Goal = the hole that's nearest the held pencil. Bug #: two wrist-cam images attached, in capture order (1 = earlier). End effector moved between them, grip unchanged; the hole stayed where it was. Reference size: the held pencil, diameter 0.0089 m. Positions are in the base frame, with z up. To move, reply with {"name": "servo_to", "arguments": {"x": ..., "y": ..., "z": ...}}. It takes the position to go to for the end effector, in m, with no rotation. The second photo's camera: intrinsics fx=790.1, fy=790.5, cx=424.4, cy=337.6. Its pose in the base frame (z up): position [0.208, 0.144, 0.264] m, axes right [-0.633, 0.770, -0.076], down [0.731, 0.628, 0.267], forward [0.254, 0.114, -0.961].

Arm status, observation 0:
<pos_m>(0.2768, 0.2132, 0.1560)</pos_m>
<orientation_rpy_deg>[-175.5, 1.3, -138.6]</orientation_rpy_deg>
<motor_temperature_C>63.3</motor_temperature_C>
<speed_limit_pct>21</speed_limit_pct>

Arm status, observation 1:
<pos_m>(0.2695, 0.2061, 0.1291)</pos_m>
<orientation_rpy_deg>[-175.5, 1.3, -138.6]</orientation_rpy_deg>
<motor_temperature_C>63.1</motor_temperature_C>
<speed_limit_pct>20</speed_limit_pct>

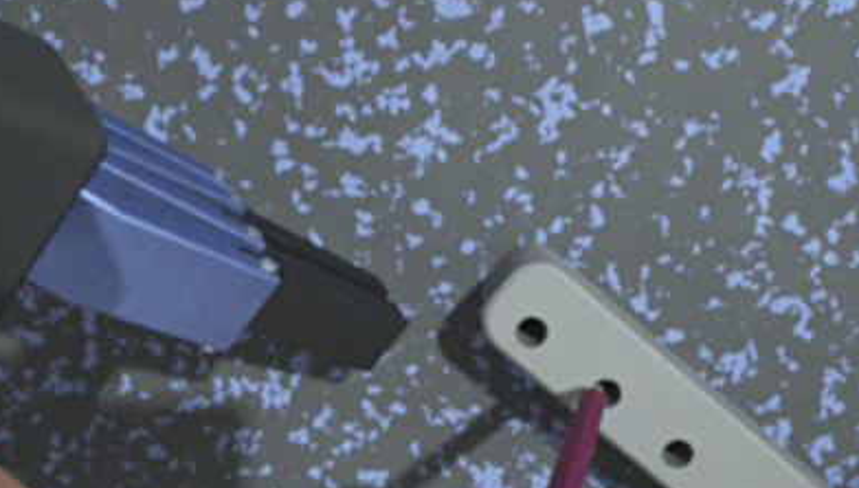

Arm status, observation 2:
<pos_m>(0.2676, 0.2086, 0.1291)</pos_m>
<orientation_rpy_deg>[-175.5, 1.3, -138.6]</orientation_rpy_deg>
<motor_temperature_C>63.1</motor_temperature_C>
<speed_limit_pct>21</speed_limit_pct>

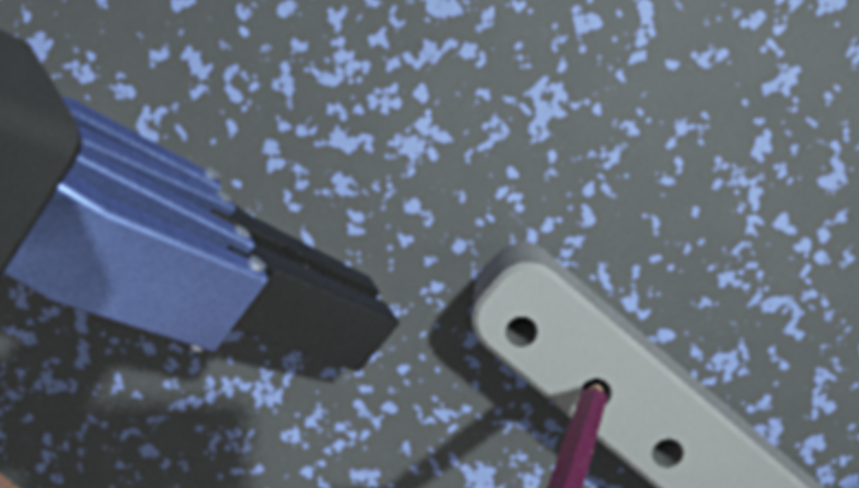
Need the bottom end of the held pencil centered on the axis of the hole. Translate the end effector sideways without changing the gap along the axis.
{"name": "servo_to", "arguments": {"x": 0.2714, "y": 0.2127, "z": 0.1291}}
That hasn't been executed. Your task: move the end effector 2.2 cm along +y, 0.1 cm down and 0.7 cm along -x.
{"name": "servo_to", "arguments": {"x": 0.2606, "y": 0.2306, "z": 0.1281}}
